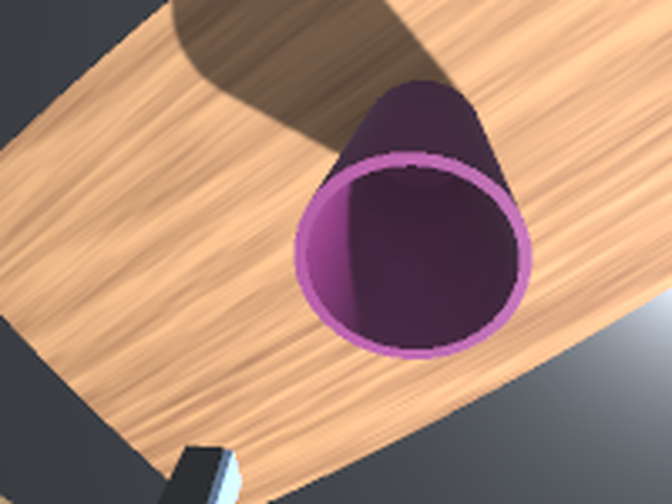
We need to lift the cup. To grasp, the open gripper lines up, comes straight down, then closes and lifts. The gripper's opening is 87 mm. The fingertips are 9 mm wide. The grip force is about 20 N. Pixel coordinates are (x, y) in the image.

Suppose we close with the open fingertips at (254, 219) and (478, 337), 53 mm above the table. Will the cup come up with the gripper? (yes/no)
no
